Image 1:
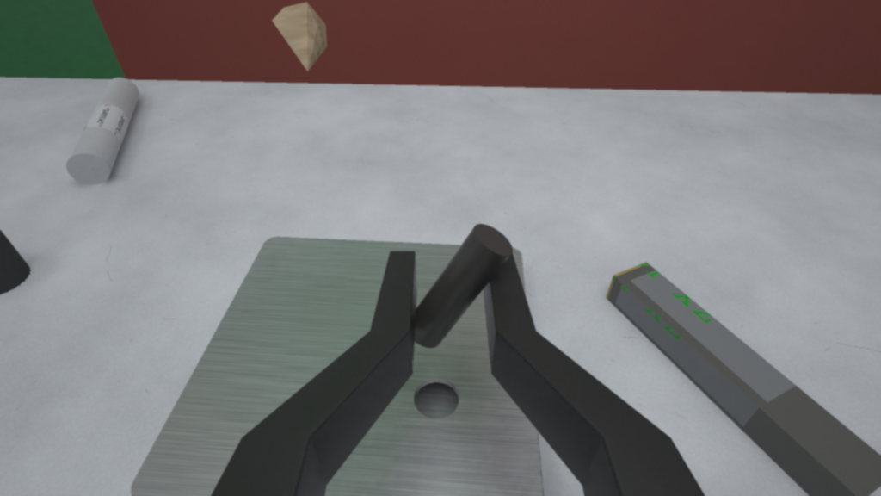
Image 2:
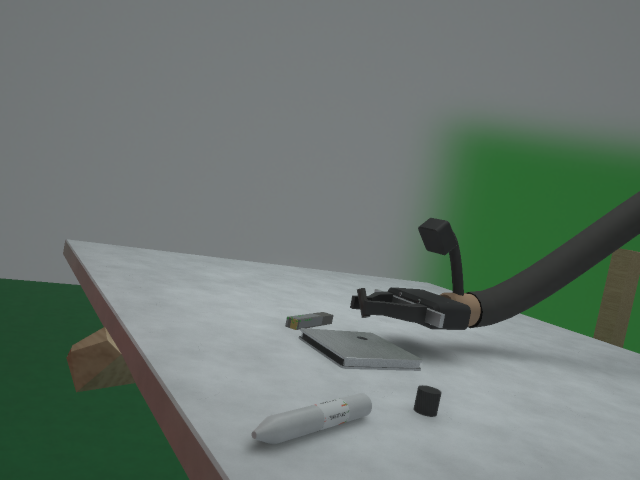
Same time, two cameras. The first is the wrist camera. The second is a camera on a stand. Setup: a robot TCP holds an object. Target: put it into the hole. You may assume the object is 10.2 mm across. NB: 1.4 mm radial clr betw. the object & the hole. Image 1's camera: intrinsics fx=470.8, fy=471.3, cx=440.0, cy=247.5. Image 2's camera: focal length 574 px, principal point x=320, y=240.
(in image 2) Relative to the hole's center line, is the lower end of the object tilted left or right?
right
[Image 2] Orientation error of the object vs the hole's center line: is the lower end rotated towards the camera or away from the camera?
towards
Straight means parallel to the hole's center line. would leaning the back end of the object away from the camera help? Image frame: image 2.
no
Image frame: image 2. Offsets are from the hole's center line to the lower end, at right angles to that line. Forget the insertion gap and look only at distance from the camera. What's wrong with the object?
Too close to the camera.
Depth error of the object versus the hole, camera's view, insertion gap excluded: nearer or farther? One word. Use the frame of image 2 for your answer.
nearer
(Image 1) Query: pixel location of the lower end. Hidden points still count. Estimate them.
x=424, y=331
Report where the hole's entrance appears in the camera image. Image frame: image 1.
x=436, y=397
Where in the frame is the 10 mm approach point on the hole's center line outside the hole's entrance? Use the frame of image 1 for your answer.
x=436, y=377
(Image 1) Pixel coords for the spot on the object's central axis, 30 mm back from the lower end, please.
x=486, y=248
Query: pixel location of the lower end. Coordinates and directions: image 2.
x=366, y=317
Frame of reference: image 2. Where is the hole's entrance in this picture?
x=362, y=338
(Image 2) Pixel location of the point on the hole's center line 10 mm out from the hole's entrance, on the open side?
x=363, y=329
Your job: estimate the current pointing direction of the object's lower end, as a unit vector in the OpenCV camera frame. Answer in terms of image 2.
[0.15, 0.94, -0.30]
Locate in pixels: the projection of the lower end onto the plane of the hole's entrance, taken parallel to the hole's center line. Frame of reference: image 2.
x=361, y=338
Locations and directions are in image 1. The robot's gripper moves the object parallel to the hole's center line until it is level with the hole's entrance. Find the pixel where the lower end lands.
x=426, y=388
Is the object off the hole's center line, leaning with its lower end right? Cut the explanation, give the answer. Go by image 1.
no
